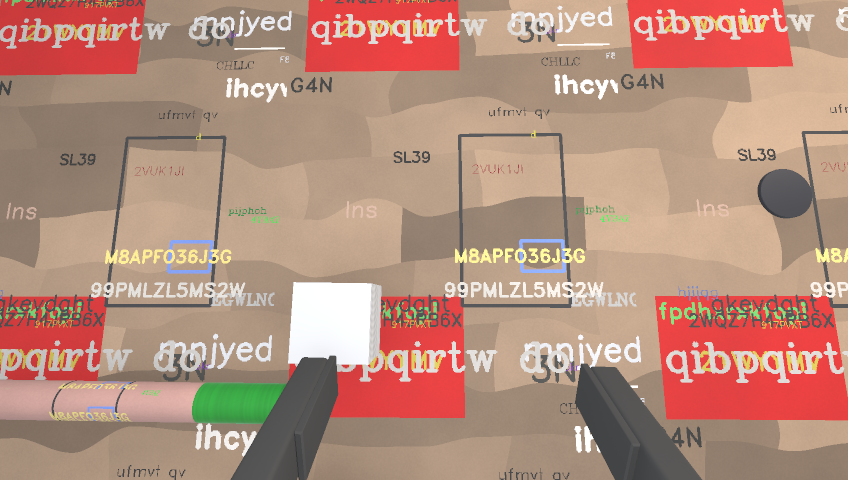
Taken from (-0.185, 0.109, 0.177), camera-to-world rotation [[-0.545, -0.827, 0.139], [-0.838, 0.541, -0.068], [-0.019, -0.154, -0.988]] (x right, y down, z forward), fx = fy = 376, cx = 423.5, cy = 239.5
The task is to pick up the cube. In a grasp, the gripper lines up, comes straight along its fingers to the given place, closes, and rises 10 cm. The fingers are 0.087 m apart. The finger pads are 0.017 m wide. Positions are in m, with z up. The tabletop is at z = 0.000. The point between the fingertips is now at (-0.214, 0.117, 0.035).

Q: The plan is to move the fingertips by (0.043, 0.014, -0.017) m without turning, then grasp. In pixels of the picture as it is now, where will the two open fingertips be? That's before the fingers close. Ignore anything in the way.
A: (266, 297) and (473, 302)

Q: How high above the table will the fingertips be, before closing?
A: 0.018 m

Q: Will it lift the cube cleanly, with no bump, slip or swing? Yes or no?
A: Yes
